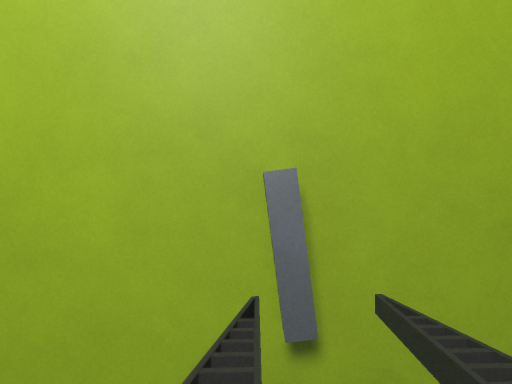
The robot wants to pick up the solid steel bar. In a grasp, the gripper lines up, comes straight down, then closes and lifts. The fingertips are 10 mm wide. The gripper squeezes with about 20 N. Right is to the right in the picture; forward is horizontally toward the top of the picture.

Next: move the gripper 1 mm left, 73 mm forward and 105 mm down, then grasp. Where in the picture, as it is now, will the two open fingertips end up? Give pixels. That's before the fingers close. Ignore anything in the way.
(256, 174) and (323, 173)

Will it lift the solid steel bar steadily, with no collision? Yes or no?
No
